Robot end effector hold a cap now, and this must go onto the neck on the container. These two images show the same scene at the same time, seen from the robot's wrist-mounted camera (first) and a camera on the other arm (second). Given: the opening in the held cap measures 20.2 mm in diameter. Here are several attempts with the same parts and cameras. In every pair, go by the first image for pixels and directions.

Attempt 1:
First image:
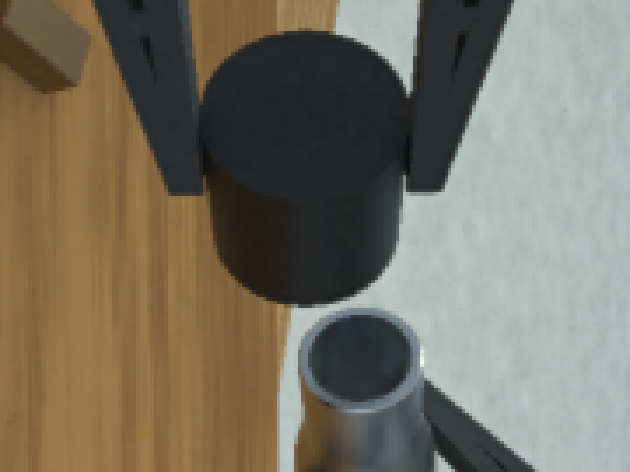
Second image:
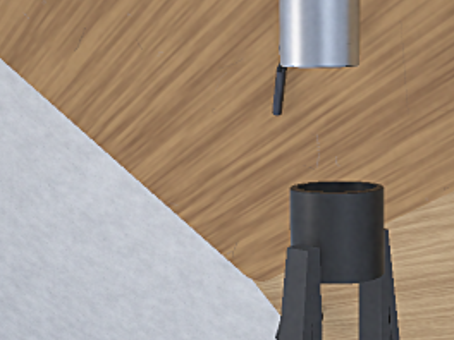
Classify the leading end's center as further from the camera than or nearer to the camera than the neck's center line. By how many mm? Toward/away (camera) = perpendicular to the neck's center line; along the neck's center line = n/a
0.0 mm
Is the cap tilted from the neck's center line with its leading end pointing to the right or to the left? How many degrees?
Left, 3°

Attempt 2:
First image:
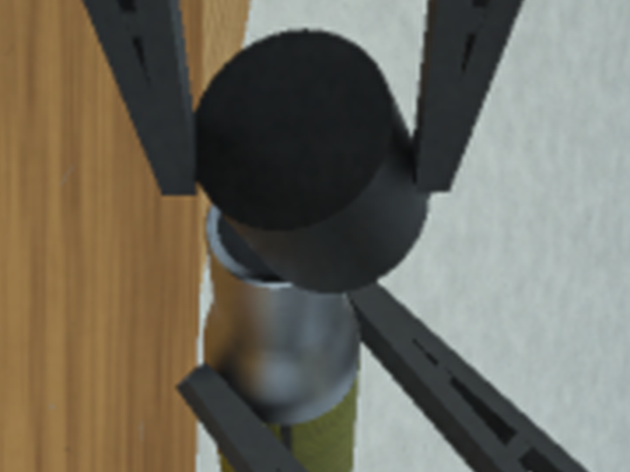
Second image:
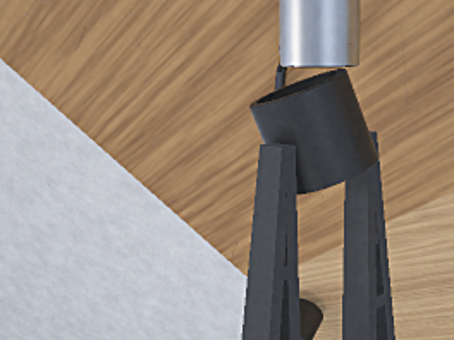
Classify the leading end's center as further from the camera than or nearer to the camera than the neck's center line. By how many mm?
Nearer, 0.3 mm
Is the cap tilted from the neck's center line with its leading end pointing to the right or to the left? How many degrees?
Right, 16°

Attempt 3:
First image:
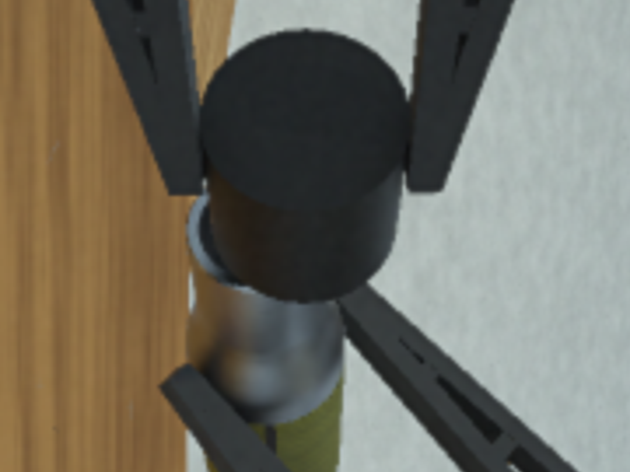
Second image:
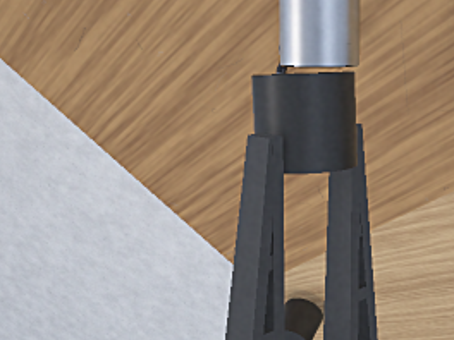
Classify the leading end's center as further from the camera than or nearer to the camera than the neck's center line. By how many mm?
Nearer, 0.3 mm
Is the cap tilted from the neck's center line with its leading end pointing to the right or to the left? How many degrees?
0°
